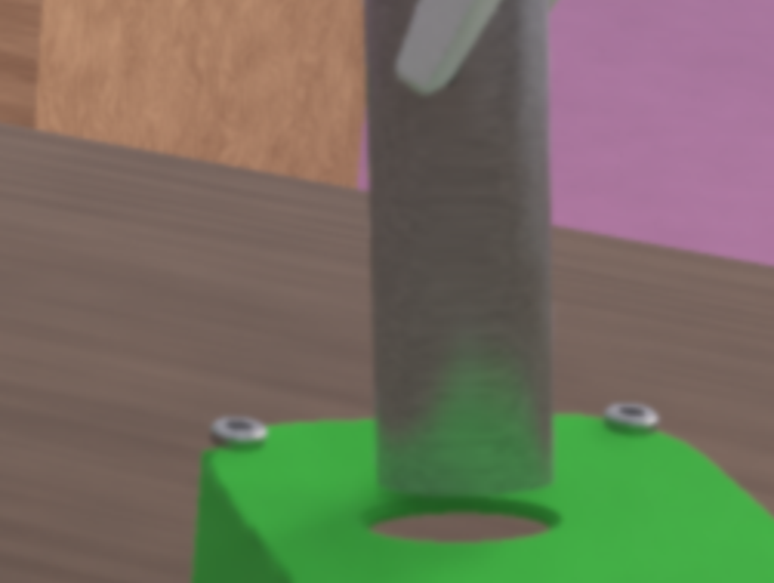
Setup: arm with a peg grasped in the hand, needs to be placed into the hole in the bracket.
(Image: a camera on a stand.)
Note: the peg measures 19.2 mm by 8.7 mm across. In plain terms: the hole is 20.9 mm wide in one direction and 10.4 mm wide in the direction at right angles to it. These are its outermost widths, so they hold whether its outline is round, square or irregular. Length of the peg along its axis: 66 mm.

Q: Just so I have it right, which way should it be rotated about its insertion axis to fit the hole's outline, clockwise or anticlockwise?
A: Anticlockwise

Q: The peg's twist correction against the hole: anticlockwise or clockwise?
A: The twist correction is anticlockwise.

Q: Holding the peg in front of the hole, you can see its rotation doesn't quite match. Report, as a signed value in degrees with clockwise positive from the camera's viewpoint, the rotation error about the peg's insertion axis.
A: +21 degrees

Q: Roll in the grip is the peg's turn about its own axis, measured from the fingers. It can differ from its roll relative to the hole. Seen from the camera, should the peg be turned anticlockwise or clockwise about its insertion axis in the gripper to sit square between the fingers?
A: Clockwise

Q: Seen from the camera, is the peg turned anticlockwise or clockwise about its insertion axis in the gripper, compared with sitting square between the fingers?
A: Anticlockwise

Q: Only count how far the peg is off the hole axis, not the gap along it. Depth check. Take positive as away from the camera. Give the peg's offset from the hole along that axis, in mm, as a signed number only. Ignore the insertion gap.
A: +4.1

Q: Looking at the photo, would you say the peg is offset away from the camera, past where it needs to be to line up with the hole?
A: Yes

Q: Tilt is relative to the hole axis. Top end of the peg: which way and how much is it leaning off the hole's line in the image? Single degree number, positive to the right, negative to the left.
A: -7°

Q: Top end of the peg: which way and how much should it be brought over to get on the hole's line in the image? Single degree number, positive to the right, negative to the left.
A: 7°

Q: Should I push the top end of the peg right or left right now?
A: Right
